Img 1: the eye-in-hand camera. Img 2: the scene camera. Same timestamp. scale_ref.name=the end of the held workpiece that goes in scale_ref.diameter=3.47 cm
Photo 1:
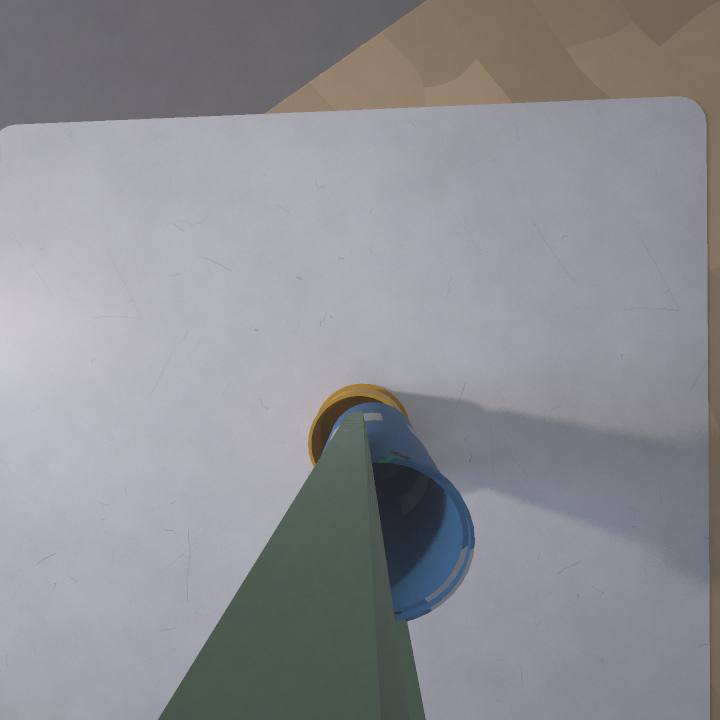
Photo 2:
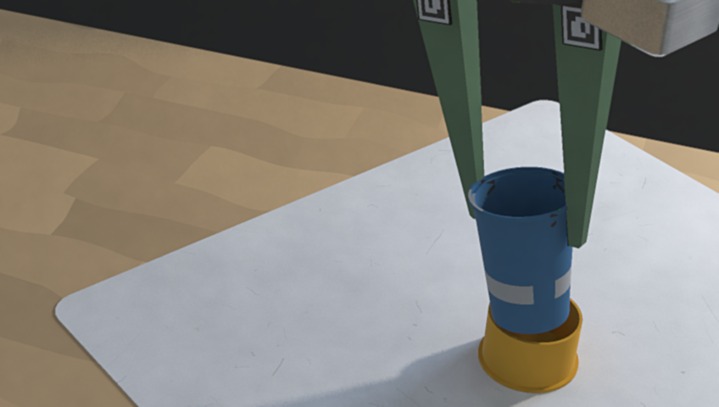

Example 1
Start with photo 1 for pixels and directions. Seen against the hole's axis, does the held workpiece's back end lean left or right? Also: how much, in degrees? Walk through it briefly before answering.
Tip at (372, 443)
30 mm back along its center line: (375, 480)
If it were straight, that would be at (370, 463)
The difference has a component of 4.3 px right
At about 3.03 px/mm, that's 4.3 / 3.03 = 1.4 mm
Its back end leans asin(1.4 / 30) = 3° that way, so its tip points left
Answer: right, 3°
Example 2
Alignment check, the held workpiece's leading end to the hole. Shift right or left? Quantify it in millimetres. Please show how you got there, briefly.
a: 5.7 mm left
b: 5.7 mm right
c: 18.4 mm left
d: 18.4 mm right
Tip at (372, 443), hole at (359, 444)
Gap along the axis ≈ 4.6 mm
Pushed straight in, it lands at (372, 440)
Its miss has a component of 13.6 px right
Scale that way ≈ 2.39 px/mm
Offset = 13.6 / 2.39 = 5.7 mm
Answer: a
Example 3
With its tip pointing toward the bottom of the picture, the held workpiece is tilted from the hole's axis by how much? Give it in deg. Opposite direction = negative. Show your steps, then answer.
Tip at (372, 443)
30 mm back along its center line: (375, 480)
If it were straight, that would be at (370, 463)
The difference has a component of 17.6 px toward the bottom of the picture
At about 3.03 px/mm, that's 17.6 / 3.03 = 5.8 mm
Its back end leans asin(5.8 / 30) = 11° that way, so its tip points toward the top of the picture
Answer: -11
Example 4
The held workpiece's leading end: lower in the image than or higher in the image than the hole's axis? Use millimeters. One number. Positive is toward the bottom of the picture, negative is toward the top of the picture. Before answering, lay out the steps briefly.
Tip at (372, 443), hole at (359, 444)
Gap along the axis ≈ 4.6 mm
Pushed straight in, it lands at (372, 440)
Its miss has a component of 3.8 px toward the top of the picture
Scale that way ≈ 2.39 px/mm
Offset = 3.8 / 2.39 = 1.6 mm
Answer: -1.6
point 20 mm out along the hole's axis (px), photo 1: (356, 456)
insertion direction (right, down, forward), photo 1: [0.05, 0.00, 1.00]
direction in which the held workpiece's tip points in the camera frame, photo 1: [0.00, -0.20, 0.98]
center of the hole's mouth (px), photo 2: (535, 313)
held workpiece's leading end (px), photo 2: (530, 312)
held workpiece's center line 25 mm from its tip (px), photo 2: (527, 265)
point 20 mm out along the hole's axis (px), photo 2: (541, 279)
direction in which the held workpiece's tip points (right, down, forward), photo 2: [0.11, 0.88, 0.47]
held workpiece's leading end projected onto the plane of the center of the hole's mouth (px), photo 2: (529, 319)
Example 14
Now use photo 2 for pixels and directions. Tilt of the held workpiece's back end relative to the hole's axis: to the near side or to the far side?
far side
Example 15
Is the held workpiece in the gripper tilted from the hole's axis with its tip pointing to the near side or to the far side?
near side
